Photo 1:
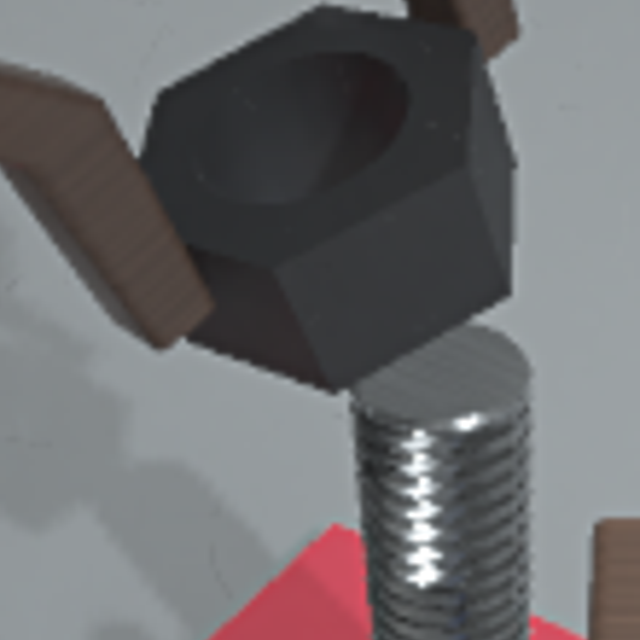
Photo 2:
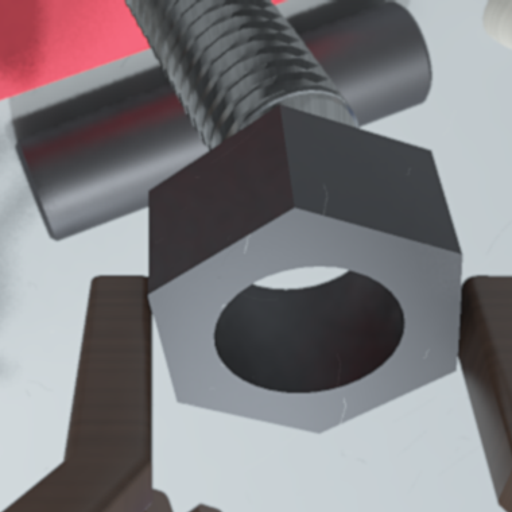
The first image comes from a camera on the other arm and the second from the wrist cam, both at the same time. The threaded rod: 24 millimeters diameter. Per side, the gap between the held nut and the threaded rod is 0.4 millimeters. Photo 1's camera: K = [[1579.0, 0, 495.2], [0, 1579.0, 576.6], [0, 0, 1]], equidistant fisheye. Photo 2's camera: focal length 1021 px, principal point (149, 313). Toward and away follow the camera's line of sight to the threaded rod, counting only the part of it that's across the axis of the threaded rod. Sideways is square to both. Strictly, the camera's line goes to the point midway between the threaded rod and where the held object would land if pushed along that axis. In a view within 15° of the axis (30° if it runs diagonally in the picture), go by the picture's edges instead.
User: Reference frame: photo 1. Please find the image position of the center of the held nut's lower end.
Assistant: (354, 251)
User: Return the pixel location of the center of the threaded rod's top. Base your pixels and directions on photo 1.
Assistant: (440, 368)
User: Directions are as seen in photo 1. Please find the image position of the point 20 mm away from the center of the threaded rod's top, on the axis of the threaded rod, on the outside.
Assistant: (435, 234)
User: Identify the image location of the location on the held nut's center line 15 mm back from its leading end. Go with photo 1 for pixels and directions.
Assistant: (315, 159)
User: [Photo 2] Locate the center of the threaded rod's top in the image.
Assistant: (294, 155)
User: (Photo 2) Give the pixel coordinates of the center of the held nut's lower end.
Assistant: (293, 228)
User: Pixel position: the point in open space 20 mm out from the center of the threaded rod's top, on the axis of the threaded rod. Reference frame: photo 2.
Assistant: (347, 237)
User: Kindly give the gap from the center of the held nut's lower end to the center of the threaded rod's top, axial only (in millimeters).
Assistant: 19.9 mm
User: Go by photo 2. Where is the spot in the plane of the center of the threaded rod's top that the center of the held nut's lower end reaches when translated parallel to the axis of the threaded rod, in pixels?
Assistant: (243, 145)
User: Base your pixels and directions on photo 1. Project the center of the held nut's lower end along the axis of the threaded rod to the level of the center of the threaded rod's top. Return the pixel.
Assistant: (364, 386)
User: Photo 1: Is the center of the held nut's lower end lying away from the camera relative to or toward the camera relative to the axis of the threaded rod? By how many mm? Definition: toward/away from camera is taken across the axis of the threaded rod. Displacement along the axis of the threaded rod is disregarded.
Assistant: toward, 2.8 mm
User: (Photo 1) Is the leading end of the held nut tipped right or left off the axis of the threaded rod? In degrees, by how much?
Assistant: right, 14°
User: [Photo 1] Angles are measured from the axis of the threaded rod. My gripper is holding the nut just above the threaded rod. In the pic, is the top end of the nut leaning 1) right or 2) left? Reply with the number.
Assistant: 2
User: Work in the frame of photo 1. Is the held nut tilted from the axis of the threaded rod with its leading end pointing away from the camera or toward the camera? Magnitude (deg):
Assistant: away, 11°
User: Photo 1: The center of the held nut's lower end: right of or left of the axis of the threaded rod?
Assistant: left
